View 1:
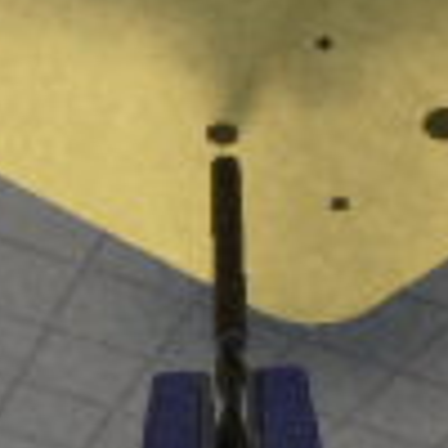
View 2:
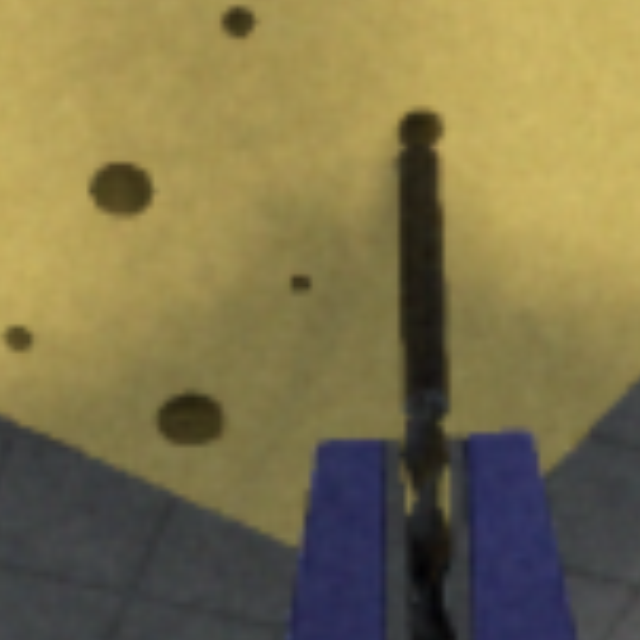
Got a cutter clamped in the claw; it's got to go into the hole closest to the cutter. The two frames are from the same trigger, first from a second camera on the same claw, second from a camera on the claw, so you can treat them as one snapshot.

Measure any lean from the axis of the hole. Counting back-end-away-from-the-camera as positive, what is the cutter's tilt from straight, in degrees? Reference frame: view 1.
-9 degrees
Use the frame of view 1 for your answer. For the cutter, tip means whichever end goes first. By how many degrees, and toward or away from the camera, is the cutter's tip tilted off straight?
9 degrees, away from the camera.
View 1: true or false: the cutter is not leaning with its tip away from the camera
false
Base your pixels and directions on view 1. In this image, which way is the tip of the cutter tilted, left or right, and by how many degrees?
Left, 5 degrees
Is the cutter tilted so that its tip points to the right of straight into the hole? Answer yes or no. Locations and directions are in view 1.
no
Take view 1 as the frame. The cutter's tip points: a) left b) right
a
